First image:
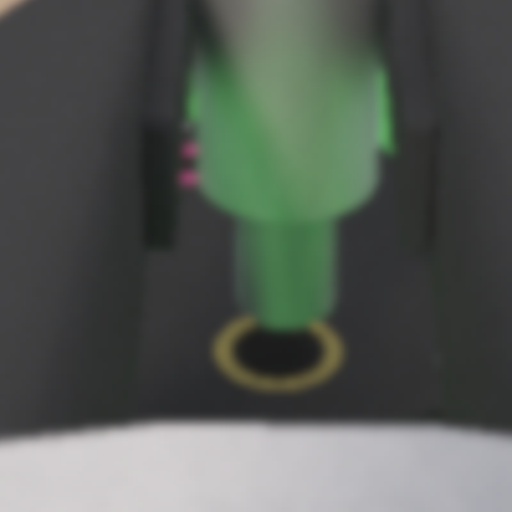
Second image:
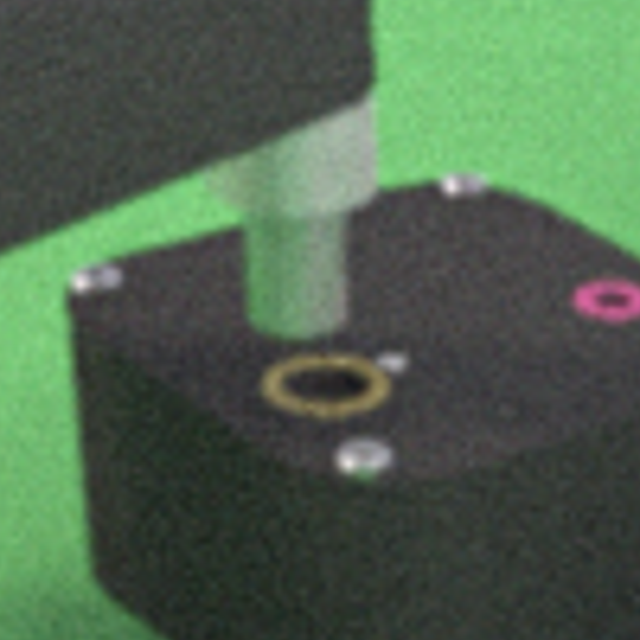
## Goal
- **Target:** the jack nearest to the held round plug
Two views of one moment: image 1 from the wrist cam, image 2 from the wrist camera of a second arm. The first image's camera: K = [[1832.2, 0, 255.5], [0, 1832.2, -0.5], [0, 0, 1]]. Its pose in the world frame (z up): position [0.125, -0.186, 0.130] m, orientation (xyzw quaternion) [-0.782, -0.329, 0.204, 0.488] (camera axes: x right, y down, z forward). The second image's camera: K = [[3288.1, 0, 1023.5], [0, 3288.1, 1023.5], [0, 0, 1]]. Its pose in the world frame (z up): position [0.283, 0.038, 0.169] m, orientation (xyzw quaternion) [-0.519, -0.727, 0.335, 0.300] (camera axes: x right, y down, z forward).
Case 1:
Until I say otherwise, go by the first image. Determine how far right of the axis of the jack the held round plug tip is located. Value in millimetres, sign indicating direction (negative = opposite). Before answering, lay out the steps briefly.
Tip at (285, 310), jack at (278, 350)
Gap along the axis ≈ 6.3 mm
Pushed straight in, it lands at (284, 368)
Its miss has a component of 6.6 px right
Scale that way ≈ 11.22 px/mm
Offset = 6.6 / 11.22 = 0.6 mm
Answer: 0.6
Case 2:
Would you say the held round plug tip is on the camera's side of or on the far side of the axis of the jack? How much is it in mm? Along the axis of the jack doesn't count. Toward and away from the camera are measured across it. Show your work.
The first image: tip at (285, 310), jack at (278, 350)
The second image: tip at (298, 328), jack at (326, 384)
Let g be the gap along the axis, d the offset away from the first image's camera, and s the offset to the right in the first image
s ≈ 0.6 mm
In the first image it looks 3.5 mm out along the axis: 0.8 g + 0.6 d = 3.5
In the second image it looks -2.3 mm across the axis (right is positive): 0.95 d + 0.3 s = -2.3
Solving: g = 6.3 mm, d = -2.6 mm
Answer: camera's side, 2.6 mm
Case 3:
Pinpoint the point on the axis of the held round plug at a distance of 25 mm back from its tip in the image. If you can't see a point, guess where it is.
(288, 56)
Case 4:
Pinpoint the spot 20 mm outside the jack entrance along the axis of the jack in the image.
(279, 158)
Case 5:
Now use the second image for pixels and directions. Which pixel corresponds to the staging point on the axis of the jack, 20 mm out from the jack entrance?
(318, 178)
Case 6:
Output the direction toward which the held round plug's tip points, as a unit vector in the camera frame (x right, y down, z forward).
[-0.08, 0.80, 0.60]
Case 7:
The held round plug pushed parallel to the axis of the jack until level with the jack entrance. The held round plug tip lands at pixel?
(301, 391)
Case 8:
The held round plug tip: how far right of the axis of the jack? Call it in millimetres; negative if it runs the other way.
-2.3
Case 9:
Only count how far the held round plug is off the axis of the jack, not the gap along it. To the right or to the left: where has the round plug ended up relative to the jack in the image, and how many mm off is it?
To the left, 2.3 mm
